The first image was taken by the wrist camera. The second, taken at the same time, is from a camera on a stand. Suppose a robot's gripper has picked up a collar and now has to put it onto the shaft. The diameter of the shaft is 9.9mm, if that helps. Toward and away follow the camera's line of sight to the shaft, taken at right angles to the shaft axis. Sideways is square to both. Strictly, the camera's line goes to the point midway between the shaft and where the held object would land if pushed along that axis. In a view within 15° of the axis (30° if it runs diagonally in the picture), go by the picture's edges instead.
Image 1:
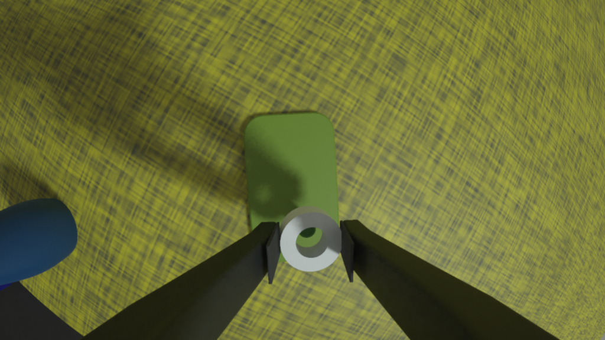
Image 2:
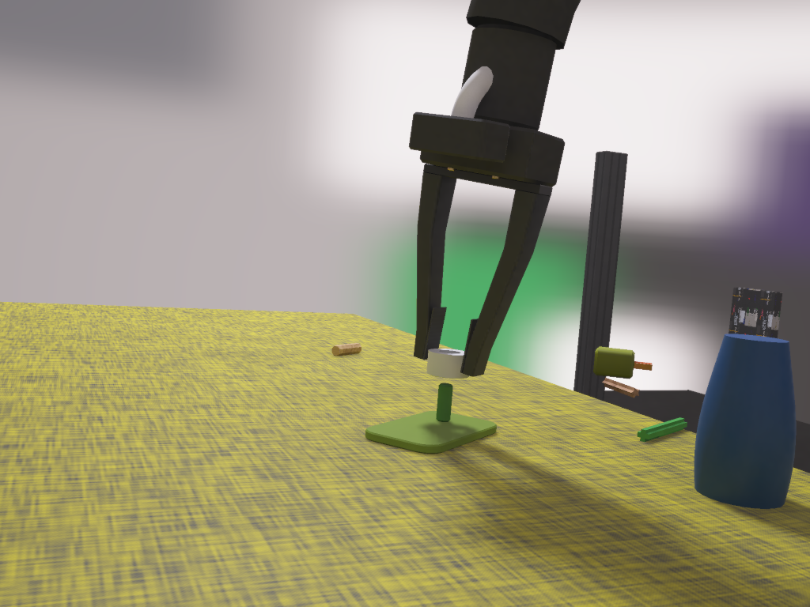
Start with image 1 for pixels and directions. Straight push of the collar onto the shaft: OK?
Yes. It's lined up and straight, so guide it straight on.
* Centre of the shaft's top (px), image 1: (307, 229)
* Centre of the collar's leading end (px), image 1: (307, 233)
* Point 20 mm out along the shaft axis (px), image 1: (313, 241)
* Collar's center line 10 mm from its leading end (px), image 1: (310, 239)
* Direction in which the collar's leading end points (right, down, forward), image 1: [-0.12, -0.06, 0.99]
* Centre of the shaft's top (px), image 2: (446, 384)
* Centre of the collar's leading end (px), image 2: (447, 374)
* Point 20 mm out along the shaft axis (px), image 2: (448, 355)
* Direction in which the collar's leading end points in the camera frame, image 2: [-0.08, 0.99, 0.08]
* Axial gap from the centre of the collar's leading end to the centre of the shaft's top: 6.6 mm
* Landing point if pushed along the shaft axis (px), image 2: (447, 384)
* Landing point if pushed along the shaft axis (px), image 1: (305, 229)
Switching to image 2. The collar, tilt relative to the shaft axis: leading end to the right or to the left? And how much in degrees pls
0.3° left
